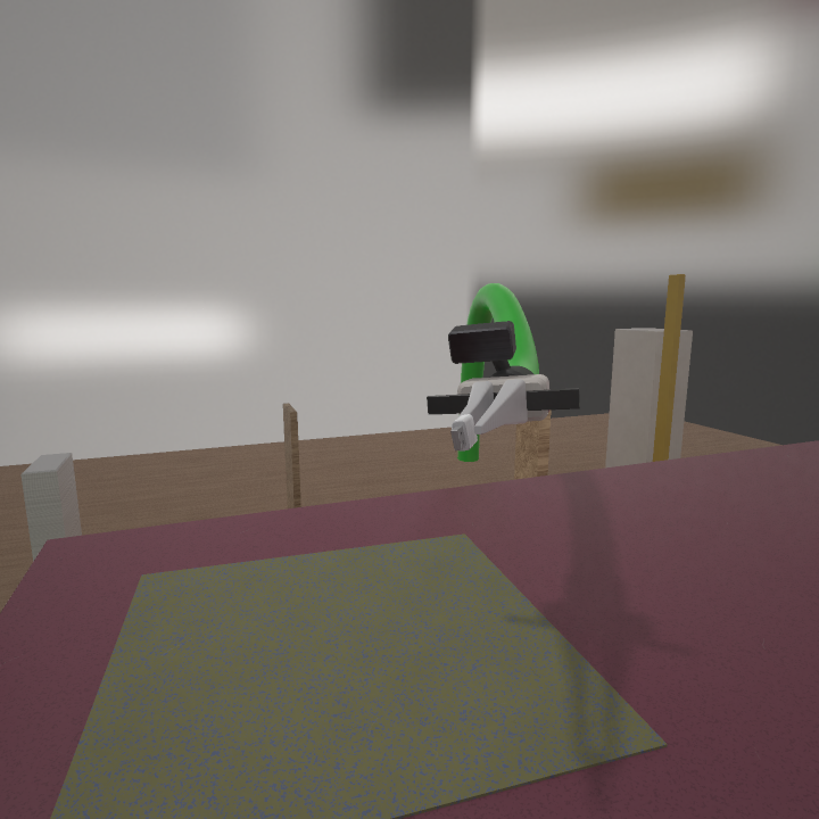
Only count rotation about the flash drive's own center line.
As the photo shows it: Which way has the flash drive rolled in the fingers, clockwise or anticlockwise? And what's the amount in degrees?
8° anticlockwise
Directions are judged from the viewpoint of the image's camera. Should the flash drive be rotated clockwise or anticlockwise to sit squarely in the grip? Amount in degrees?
8° clockwise
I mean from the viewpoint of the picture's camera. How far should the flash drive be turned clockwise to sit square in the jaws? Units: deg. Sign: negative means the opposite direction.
8
